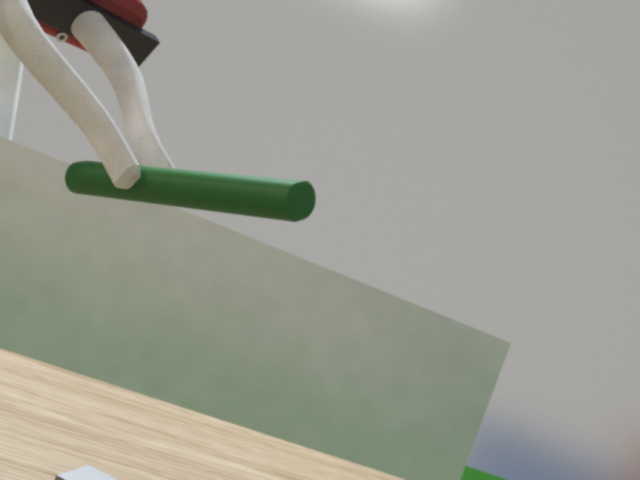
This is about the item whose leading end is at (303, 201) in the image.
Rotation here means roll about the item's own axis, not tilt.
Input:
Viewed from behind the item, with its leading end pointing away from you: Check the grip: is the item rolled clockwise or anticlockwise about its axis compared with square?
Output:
clockwise
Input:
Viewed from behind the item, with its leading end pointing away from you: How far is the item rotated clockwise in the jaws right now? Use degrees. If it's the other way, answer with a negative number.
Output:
18
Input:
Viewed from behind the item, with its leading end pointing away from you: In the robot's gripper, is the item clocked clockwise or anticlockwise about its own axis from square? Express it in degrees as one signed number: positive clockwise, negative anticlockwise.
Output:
18
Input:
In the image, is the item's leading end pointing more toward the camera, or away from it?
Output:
toward
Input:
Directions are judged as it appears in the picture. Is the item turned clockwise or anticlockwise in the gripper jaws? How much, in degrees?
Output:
anticlockwise, 18 degrees
